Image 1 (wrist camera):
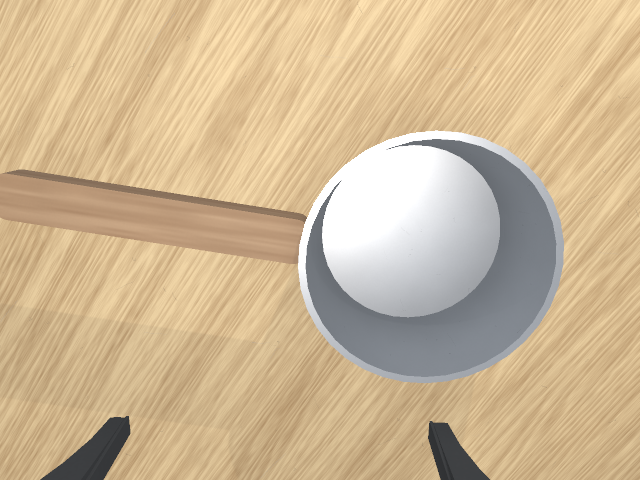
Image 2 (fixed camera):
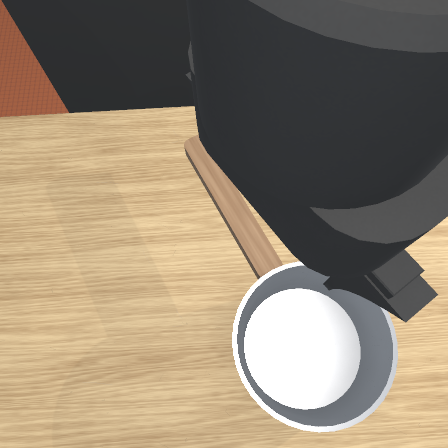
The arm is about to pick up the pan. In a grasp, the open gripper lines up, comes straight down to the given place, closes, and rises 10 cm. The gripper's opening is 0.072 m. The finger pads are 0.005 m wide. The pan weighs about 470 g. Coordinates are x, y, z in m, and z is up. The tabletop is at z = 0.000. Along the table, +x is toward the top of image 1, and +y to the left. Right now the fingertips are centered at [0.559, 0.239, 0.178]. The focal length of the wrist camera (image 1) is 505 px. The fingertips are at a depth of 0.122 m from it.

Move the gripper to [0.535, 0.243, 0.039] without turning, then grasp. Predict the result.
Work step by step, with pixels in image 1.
Open fingertips: [227, 298] and [365, 300]
Their height above the table: 0.039 m
Way in: clear.
The fingers overlap it by 0.020 m from their tips.
Width at the pads: 0.007 m
Once gripped, the pads press on it about 15° from head-on.
Weight: about 470 g
Center of mass: [396, 241], 0.050 m horizontally from the middle of where it's gripped
That's more twist than the pads can resist.
Answer: It swings in the fingers, since they grip too far from its center of mass.
